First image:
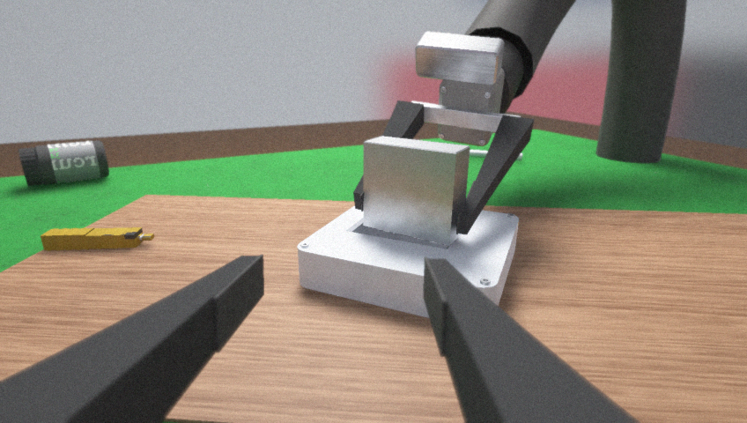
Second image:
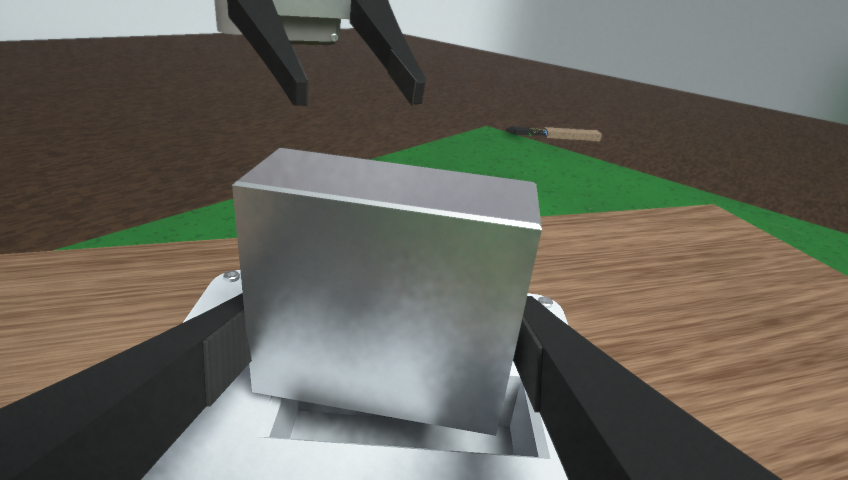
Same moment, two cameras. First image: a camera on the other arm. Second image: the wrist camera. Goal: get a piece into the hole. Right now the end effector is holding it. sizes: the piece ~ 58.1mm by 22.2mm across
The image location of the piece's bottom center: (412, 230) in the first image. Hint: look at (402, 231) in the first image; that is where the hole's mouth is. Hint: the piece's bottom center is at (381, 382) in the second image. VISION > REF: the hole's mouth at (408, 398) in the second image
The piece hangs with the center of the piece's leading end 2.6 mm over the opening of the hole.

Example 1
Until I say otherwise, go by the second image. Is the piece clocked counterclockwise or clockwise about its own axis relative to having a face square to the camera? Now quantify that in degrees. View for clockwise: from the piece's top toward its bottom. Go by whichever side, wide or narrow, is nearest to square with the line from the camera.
clockwise, 10°
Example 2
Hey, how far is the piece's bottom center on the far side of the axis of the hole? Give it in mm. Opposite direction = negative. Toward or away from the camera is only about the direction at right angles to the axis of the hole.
2.1
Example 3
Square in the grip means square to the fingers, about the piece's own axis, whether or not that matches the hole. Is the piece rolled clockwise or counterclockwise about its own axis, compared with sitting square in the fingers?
clockwise
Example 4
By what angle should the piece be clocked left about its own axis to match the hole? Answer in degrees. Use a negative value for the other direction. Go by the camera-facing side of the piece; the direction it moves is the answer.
-7
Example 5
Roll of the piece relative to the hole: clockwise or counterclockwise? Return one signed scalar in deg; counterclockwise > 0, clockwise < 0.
-7
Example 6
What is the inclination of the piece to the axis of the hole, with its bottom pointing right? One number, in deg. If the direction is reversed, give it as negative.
0
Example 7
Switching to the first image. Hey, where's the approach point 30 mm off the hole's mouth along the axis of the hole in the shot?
(404, 185)
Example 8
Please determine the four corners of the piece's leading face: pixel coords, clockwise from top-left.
(364, 226), (381, 216), (461, 234), (448, 245)
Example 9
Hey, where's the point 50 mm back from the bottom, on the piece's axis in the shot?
(415, 151)
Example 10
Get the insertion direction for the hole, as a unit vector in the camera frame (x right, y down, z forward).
[-0.01, 0.94, 0.34]
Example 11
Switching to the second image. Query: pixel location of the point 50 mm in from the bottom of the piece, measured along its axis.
(393, 201)
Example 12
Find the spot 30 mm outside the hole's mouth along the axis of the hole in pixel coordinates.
(417, 300)
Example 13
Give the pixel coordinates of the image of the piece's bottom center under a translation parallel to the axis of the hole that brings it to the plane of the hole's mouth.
(381, 389)
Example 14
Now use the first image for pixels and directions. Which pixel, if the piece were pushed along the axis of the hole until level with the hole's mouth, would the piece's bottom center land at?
(411, 233)
